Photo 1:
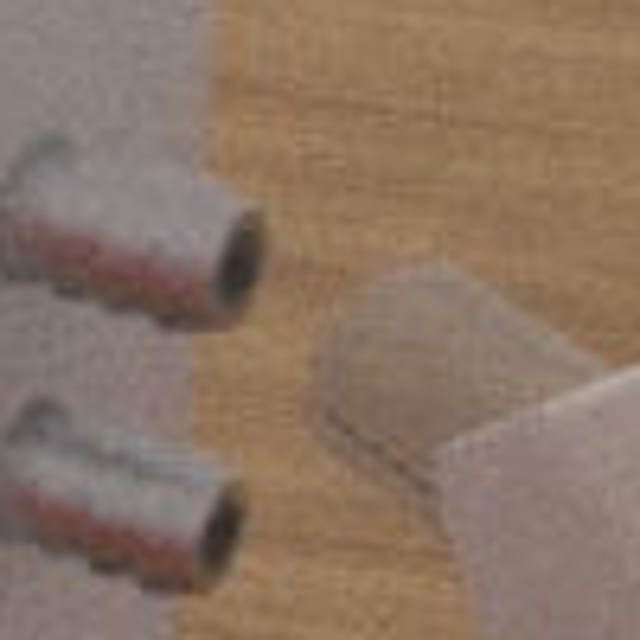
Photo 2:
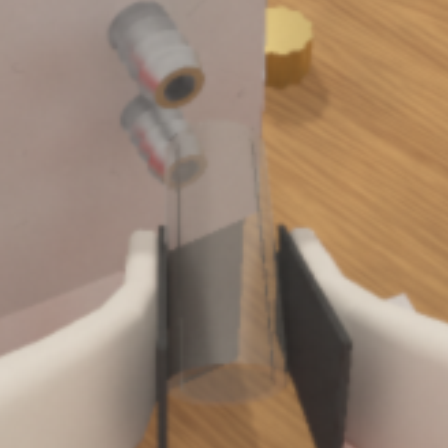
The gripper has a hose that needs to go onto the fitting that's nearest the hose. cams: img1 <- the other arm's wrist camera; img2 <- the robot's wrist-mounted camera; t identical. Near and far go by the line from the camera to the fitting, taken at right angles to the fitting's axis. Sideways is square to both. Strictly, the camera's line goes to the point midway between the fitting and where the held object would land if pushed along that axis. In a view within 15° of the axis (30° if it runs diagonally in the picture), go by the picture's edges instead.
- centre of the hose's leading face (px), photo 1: (391, 357)
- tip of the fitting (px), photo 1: (238, 270)
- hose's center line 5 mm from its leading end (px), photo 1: (448, 399)
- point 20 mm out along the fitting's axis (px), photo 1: (567, 372)
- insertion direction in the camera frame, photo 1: [-0.87, -0.30, 0.39]
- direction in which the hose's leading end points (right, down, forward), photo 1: [-0.58, -0.47, 0.66]
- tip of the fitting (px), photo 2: (180, 88)
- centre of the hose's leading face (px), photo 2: (215, 151)
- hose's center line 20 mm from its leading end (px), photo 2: (222, 293)
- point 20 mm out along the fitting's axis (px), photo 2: (257, 198)
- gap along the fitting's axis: 9.8 mm
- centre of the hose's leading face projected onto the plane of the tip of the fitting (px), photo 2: (180, 100)
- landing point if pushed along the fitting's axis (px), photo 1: (235, 309)
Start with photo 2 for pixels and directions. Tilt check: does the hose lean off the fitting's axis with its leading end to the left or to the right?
right
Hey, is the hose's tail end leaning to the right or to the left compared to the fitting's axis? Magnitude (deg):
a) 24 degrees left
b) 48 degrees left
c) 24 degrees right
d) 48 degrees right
a
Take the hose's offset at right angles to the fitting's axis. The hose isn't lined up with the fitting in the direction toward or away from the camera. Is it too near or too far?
Too far
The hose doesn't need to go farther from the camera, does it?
No, it doesn't.
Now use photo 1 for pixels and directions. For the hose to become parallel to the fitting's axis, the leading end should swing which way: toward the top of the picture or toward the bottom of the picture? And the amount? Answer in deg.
14 degrees down
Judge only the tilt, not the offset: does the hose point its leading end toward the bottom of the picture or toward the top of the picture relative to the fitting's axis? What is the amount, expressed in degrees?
14 degrees up
